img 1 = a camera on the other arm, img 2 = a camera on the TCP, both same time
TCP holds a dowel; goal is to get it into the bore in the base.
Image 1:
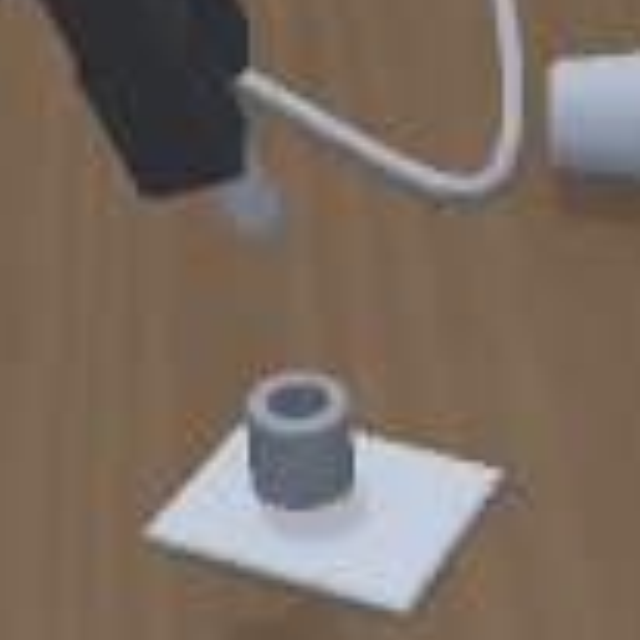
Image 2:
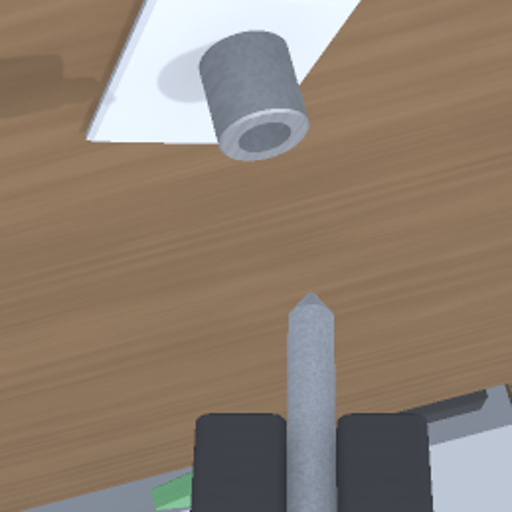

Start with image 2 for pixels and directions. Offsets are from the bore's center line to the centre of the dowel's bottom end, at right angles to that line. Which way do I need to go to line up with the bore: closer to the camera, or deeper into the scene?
Deeper into the scene.
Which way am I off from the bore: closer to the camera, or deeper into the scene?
Closer to the camera.
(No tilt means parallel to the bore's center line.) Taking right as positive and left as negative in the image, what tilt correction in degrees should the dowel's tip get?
-12°
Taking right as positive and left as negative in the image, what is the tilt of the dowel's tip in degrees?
12°
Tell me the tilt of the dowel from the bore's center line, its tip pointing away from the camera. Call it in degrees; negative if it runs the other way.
18
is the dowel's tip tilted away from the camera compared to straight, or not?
yes
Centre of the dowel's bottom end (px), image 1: [266, 231]
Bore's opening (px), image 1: [297, 401]
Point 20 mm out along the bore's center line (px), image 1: [290, 273]
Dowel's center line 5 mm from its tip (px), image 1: [252, 205]
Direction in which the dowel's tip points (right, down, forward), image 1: [0.30, 0.71, 0.64]
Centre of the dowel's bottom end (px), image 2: [310, 295]
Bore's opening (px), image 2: [264, 137]
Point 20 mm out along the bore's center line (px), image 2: [298, 262]
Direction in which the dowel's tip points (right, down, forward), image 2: [0.00, -0.88, 0.47]
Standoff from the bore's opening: 26 mm
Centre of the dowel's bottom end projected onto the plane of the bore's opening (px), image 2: [265, 128]
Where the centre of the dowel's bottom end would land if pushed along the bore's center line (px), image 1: [277, 400]
